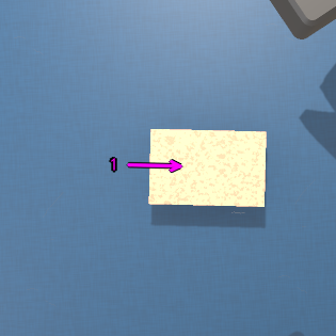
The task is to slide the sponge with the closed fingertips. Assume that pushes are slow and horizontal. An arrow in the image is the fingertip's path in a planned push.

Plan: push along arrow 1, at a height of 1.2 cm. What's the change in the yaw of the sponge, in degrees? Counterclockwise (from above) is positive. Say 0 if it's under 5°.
0
